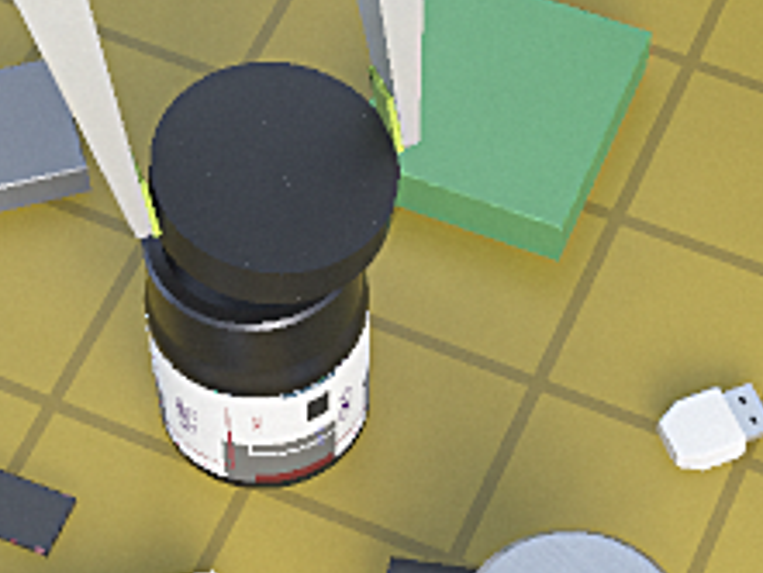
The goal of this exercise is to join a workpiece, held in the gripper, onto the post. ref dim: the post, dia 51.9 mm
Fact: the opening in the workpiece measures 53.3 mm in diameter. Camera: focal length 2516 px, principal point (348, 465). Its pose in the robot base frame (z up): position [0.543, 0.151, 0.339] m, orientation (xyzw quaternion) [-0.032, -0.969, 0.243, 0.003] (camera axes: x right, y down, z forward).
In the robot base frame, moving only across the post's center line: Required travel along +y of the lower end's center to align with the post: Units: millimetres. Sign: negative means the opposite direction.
+1.3
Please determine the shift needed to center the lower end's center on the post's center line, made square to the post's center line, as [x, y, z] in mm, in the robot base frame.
[5.0, 1.3, 0.0]
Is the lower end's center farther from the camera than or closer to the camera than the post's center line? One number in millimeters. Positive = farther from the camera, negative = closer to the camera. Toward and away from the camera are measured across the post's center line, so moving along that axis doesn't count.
+1.2
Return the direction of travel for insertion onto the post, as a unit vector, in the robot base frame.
[0.00, 0.00, -1.00]
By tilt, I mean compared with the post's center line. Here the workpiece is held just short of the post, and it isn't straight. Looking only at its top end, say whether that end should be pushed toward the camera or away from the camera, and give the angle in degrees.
Away from the camera, 2°
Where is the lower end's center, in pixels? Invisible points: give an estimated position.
(270, 198)
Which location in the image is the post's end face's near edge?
(258, 324)
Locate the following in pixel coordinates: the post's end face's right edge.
(356, 226)
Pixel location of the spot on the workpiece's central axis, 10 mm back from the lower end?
(274, 174)
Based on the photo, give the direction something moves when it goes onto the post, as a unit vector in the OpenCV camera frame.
[0.01, 0.47, 0.88]
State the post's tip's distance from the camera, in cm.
59.6 cm
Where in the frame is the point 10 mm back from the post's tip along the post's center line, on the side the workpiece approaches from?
(249, 210)
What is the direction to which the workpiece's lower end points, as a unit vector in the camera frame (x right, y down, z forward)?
[-0.10, 0.44, 0.89]
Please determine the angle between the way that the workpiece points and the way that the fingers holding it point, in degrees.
24
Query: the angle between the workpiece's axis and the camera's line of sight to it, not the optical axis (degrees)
33
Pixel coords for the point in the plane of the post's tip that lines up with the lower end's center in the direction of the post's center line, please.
(272, 228)
